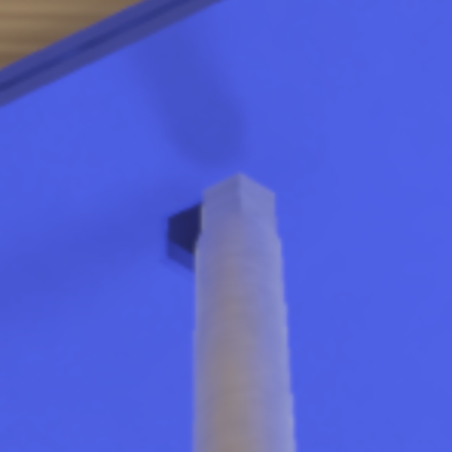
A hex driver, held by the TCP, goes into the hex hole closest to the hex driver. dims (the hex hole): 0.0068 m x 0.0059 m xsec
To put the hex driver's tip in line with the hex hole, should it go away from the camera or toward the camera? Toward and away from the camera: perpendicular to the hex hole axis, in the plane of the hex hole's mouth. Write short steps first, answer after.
Tip at (237, 209), hex hole at (202, 241)
Gap along the axis ≈ 5.7 mm
Pushed straight in, it lands at (237, 186)
Its miss has a component of 54.3 px toward the camera
Scale that way ≈ 11.48 px/mm
Offset = 54.3 / 11.48 = 4.7 mm
Answer: away

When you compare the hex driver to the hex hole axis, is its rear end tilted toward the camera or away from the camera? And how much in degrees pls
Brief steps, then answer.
If it were straight, the hex driver would be seen about 19° from end-on
It's seen about 19° from end-on
Its rear end leans 19 - 19 = 0°
Answer: 0 degrees

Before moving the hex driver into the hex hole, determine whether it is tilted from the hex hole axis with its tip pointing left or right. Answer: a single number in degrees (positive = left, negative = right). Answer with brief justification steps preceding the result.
Tip at (237, 209)
30 mm back along its center line: (241, 349)
If it were straight, that would be at (241, 349)
The difference has a component of 0.0 px right
At about 14.32 px/mm, that's 0.0 / 14.32 = 0.0 mm
Its rear end leans asin(0.0 / 30) = 0° that way
Answer: 0

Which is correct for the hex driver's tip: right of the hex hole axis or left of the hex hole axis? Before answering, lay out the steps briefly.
Tip at (237, 209), hex hole at (202, 241)
Gap along the axis ≈ 5.7 mm
Pushed straight in, it lands at (237, 186)
Its miss has a component of 34.8 px right
Scale that way ≈ 12.2 px/mm
Offset = 34.8 / 12.2 = 2.9 mm
Answer: right

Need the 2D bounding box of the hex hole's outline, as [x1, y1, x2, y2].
[165, 204, 239, 277]

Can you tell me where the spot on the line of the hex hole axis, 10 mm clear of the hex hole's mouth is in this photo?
(202, 283)

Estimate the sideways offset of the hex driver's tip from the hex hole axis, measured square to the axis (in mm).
5.5 mm
